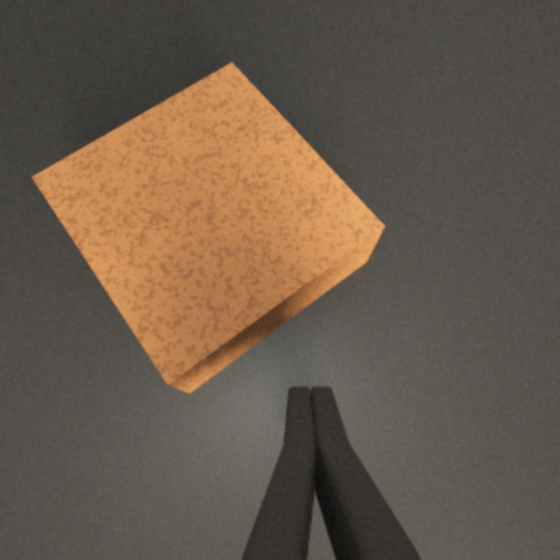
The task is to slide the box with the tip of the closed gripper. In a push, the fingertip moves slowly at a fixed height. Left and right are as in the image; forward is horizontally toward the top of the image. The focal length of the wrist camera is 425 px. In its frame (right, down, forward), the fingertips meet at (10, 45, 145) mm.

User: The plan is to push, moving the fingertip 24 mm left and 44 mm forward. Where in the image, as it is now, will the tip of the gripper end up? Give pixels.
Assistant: (242, 290)

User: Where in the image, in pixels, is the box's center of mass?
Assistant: (211, 222)

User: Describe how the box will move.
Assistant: It slides along with almost no turn.

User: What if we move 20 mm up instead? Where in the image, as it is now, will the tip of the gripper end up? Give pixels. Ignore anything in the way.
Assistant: (314, 411)
